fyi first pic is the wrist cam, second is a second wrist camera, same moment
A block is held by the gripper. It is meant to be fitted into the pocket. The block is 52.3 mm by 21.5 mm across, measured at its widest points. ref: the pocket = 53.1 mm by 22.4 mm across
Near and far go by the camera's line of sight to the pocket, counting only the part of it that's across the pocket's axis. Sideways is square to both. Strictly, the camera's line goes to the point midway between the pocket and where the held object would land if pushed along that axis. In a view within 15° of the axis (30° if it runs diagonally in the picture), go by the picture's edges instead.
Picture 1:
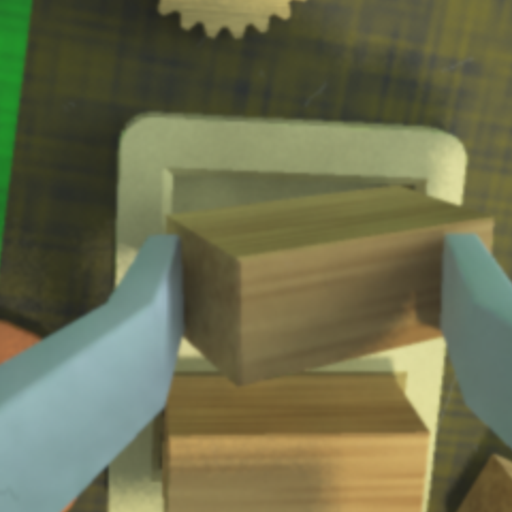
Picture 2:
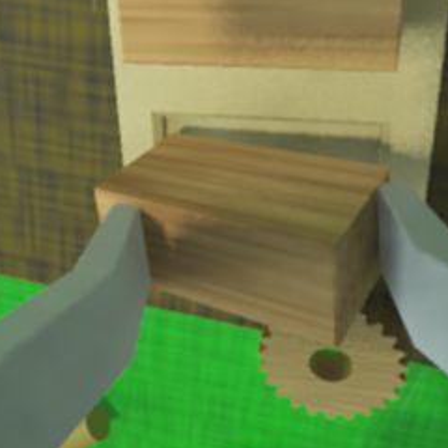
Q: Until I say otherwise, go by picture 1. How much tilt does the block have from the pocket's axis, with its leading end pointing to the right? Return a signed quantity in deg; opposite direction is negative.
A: -16
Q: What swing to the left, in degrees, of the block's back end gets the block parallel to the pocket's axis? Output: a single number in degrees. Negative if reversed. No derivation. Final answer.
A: 16
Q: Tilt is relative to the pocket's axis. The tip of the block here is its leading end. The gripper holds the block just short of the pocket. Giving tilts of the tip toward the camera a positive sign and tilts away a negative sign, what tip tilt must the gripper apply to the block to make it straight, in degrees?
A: -12°
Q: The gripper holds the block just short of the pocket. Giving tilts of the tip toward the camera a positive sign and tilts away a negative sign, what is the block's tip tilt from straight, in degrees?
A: +12°
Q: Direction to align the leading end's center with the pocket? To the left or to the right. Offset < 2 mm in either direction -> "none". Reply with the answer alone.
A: right
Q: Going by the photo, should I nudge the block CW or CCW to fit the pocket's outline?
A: Nudge it 4° CW.
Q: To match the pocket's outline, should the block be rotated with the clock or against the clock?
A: with
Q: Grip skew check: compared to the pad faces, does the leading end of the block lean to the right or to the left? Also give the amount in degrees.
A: left, 30°
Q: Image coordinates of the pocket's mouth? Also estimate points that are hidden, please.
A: [295, 232]
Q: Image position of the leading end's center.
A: [288, 250]
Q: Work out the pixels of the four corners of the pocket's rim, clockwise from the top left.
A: [173, 177], [418, 186], [408, 284], [168, 280]
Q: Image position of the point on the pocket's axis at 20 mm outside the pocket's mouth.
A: [312, 258]
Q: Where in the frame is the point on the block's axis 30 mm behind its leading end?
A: [373, 295]
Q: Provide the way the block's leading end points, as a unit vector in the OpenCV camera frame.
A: [-0.49, -0.20, 0.85]
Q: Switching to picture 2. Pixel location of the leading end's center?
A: [274, 189]
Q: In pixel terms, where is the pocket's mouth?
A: [266, 165]
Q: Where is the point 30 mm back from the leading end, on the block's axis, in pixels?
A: [207, 260]
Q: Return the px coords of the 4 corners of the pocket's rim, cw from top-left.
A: [159, 118], [382, 129], [375, 212], [164, 196]
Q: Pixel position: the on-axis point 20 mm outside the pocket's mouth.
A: [256, 208]
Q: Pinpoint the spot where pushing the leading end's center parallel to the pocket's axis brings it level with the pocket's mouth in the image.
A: [279, 164]
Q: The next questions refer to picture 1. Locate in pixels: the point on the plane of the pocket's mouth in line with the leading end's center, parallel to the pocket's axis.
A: [280, 234]
